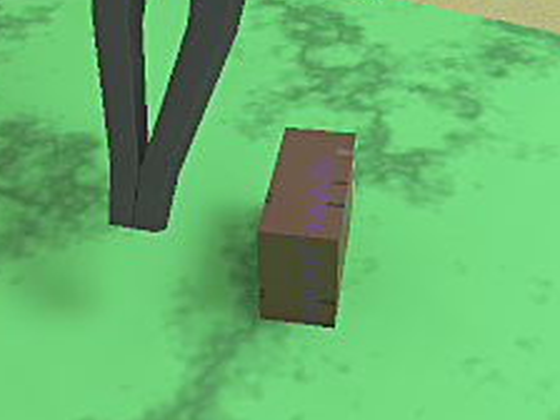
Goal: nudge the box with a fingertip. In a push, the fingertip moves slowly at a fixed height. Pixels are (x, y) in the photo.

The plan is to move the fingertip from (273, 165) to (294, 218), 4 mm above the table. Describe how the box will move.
It slides along with almost no turn.
